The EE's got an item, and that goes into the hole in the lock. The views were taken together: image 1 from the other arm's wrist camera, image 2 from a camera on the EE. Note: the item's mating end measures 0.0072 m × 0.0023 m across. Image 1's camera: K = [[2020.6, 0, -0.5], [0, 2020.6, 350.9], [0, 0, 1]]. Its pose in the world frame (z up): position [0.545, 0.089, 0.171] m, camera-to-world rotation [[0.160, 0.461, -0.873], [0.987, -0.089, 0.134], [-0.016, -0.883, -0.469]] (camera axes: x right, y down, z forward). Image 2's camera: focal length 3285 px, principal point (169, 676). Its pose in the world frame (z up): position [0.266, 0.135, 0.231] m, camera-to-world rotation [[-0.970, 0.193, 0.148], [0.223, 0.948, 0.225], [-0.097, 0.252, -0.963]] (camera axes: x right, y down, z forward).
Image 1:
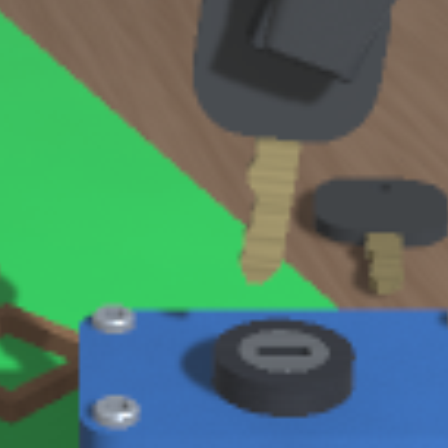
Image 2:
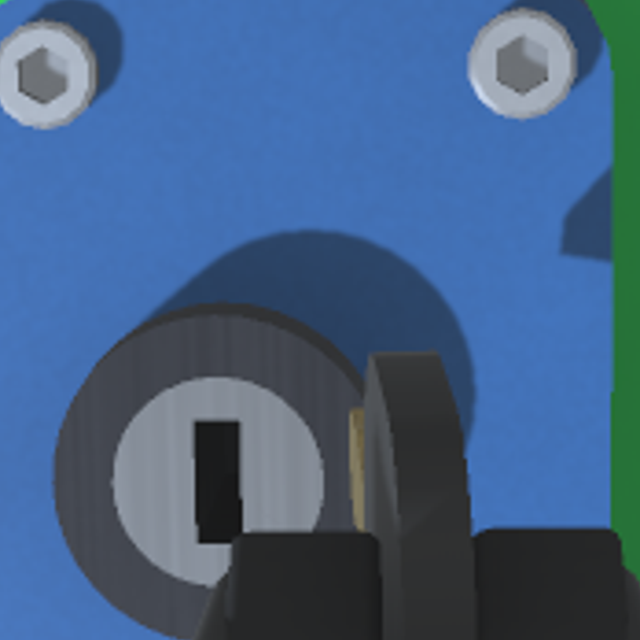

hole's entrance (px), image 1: (283, 350)
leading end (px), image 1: (253, 281)
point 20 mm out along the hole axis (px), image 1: (290, 227)
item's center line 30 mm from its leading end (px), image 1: (283, 87)
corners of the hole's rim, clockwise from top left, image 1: (256, 346), (309, 346), (311, 355), (258, 355)
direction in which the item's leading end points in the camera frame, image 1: [-0.10, 0.92, 0.38]
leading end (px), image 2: (368, 436)
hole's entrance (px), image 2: (218, 482)
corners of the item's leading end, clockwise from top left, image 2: (348, 420), (387, 418), (387, 453), (349, 454)
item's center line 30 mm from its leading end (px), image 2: (407, 607)
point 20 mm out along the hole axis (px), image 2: (188, 552)
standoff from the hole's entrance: 6.7 mm
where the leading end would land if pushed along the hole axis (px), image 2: (372, 416)
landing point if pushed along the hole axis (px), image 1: (251, 321)

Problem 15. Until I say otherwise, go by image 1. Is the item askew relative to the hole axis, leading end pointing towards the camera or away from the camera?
towards

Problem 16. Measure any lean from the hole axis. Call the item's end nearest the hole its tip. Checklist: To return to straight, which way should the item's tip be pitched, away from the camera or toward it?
The tip should be pitched 7° away from the camera.

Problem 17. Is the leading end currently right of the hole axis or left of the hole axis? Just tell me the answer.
left

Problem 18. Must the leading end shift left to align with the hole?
no

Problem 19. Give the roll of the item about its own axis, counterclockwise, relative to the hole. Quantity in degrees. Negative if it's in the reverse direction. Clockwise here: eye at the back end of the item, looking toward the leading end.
0

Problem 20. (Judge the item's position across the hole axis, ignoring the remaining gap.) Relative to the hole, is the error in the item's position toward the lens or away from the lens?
Away from the lens

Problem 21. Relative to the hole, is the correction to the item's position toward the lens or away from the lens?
Toward the lens

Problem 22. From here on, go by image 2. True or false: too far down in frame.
False

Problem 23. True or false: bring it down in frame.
True
